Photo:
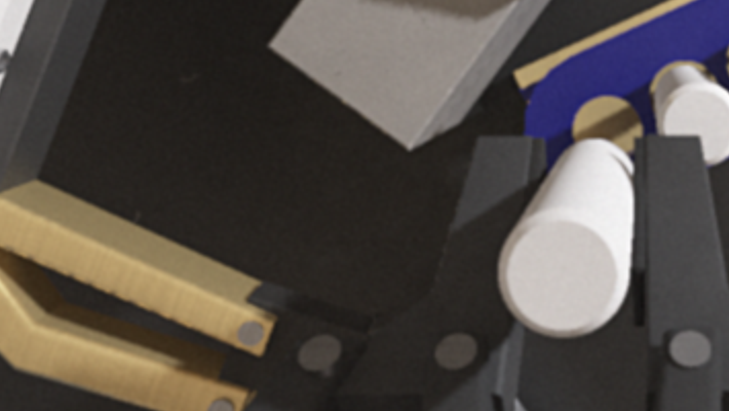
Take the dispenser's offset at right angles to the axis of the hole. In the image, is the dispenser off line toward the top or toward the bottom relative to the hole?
Toward the bottom

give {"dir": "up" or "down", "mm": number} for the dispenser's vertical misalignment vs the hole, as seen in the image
{"dir": "down", "mm": 1.7}

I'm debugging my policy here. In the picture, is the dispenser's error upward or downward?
Downward
